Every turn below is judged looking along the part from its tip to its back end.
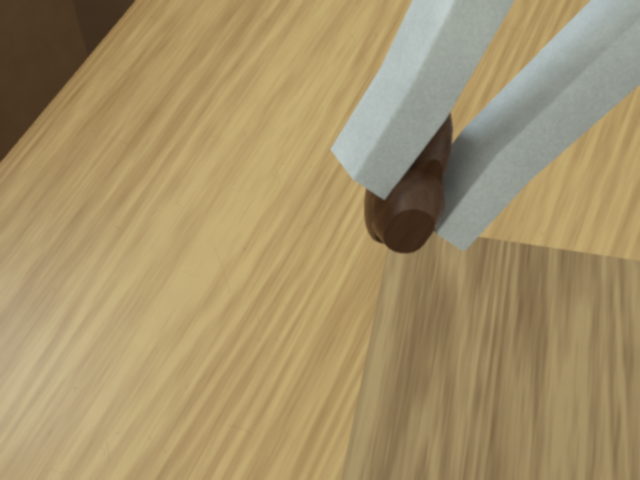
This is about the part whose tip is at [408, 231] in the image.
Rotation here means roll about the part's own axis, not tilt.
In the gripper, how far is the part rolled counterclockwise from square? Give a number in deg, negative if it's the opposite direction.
14

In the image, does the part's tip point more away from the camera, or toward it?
Toward

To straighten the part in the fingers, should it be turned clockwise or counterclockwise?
Clockwise
